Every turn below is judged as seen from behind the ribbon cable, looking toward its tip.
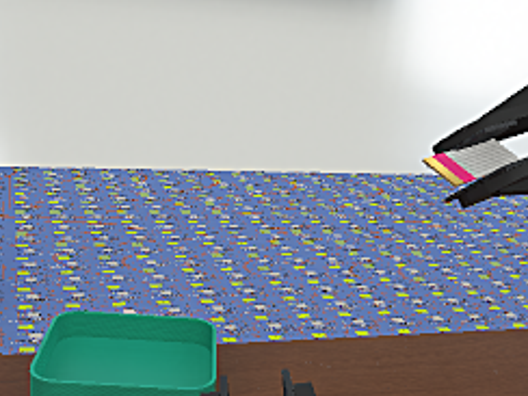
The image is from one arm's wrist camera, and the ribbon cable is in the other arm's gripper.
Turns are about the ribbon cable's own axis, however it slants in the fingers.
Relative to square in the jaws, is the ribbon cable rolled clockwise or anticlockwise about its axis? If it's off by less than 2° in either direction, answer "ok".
Clockwise
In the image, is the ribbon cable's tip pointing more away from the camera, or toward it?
Toward
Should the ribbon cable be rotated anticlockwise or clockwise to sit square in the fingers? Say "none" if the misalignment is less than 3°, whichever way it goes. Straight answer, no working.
Anticlockwise
